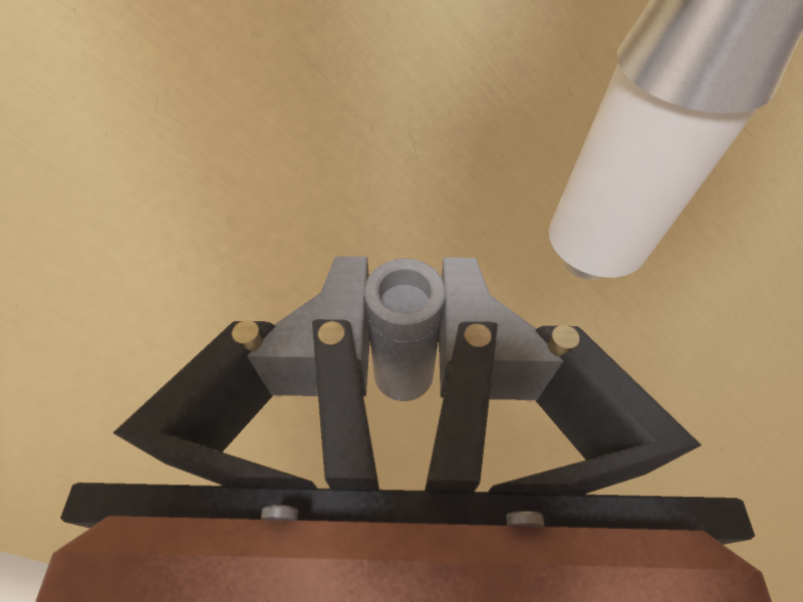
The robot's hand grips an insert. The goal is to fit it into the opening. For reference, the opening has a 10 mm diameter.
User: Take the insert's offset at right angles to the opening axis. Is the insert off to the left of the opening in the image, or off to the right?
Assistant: It's off to the right.
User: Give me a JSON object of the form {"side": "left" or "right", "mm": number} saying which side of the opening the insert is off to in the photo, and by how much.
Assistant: {"side": "right", "mm": 30.6}
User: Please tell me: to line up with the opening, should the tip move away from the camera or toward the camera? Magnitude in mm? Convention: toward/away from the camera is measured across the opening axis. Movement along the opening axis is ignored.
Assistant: Toward, 14.4 mm
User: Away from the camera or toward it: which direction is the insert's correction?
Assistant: Toward the camera.
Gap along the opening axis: 3.5 mm
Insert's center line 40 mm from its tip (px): [710, 38]
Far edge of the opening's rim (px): [412, 268]
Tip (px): [585, 259]
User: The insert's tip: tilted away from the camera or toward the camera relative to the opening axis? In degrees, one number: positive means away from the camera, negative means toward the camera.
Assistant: -1
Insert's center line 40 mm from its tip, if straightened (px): [701, 41]
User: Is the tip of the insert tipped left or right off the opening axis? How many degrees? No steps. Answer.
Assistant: Left, 1 degree
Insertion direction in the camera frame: [0.01, 0.54, 0.84]
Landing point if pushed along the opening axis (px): [579, 271]
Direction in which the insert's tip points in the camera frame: [-0.02, 0.55, 0.84]
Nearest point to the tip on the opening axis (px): [405, 277]
